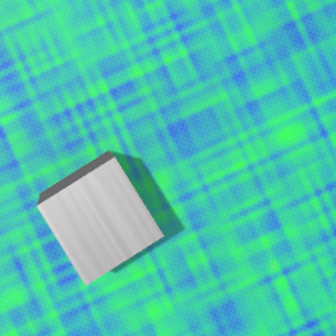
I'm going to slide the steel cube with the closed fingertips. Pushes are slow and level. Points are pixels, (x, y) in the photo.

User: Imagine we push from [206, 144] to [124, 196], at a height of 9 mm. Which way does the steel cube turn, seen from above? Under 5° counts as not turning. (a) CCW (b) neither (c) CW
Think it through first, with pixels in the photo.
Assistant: In the photo, it goes mostly left.
The center of mass is at [97, 213].
The push's line passes through the center of mass.
Pushing left, through the center of mass, slides it with almost no turn.
Answer: b
